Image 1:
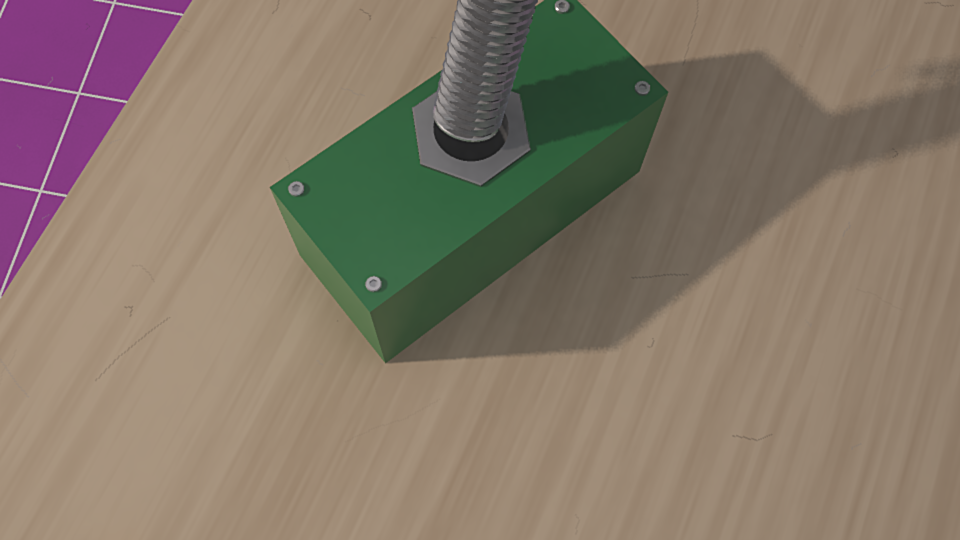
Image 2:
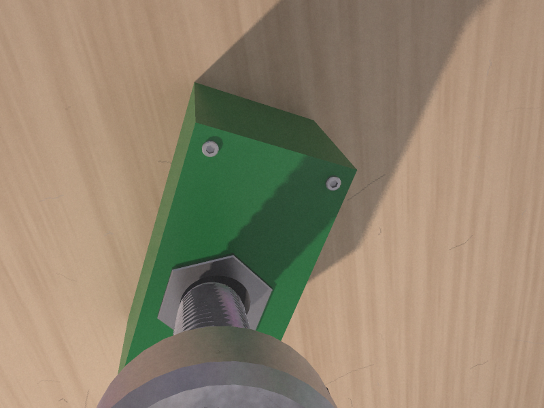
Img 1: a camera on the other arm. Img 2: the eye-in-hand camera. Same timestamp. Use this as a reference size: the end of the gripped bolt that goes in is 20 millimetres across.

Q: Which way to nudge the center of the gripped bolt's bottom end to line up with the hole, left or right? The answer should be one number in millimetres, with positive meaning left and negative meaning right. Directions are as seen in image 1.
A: -1.3
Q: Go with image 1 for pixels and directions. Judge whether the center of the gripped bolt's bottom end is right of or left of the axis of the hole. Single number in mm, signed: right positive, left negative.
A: -1.3
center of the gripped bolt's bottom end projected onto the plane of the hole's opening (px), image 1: (466, 125)
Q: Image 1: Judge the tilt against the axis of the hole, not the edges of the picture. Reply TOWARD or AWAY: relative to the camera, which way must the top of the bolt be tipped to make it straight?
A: TOWARD
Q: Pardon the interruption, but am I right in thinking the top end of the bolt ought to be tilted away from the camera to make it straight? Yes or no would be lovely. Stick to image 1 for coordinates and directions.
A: No
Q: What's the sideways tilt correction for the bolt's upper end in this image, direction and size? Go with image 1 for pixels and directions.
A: Left, 11°
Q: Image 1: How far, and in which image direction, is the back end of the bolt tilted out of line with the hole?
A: 11° to the right
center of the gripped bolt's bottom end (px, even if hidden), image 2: (211, 313)
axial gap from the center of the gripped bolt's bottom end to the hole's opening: 3.5 mm
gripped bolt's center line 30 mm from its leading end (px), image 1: (488, 33)
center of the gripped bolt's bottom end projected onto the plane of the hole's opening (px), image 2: (210, 305)
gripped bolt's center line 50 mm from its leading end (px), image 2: (214, 390)
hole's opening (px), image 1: (471, 127)
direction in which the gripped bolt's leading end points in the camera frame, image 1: [-0.20, 0.63, 0.75]
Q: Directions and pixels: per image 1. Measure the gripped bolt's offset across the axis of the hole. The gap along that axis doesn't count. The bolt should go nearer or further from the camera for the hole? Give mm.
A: Nearer, 0.7 mm.
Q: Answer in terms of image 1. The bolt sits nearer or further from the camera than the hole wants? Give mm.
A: Further, 0.7 mm.
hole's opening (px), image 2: (215, 304)
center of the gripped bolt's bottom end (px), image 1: (466, 119)
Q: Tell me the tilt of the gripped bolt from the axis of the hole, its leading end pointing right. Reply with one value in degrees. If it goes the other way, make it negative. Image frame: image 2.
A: 0
